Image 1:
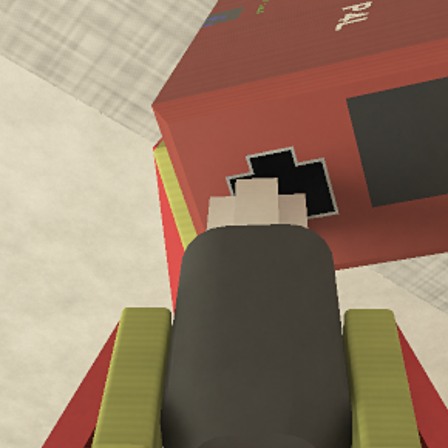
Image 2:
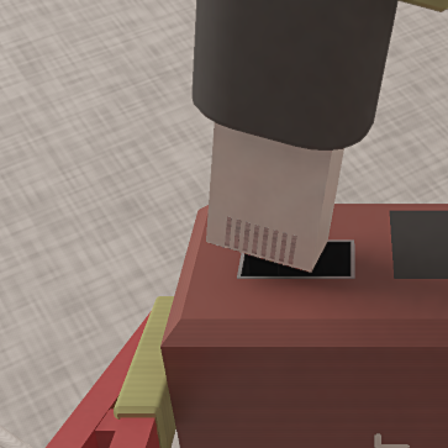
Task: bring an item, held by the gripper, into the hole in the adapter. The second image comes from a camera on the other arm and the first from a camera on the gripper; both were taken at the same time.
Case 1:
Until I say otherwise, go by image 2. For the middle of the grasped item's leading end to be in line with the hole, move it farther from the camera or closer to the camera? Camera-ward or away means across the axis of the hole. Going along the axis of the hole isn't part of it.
Farther
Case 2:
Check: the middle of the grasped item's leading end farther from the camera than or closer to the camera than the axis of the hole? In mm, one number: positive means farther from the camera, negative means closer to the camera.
-1.0
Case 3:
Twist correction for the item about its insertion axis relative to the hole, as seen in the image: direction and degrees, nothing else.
counterclockwise 14°
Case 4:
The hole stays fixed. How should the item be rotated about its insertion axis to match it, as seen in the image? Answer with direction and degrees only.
counterclockwise 14 degrees
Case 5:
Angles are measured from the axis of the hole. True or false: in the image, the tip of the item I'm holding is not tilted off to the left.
False
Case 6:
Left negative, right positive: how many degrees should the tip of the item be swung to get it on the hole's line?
10°
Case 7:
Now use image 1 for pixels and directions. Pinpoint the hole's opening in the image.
(282, 195)
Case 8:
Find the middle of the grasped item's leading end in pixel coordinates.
(258, 219)
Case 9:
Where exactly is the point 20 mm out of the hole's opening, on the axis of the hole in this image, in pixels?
(255, 278)
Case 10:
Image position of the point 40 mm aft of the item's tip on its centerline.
(256, 409)
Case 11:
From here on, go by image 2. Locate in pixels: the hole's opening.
(297, 258)
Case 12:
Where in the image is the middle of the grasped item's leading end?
(268, 243)
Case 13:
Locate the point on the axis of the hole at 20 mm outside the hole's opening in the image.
(288, 82)
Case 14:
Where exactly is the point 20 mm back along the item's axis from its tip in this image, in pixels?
(291, 61)
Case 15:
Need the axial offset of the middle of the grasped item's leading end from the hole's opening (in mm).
2.8 mm
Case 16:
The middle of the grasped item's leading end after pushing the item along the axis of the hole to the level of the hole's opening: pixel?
(269, 265)
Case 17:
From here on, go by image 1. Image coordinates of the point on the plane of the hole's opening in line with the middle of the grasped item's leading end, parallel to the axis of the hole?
(262, 208)
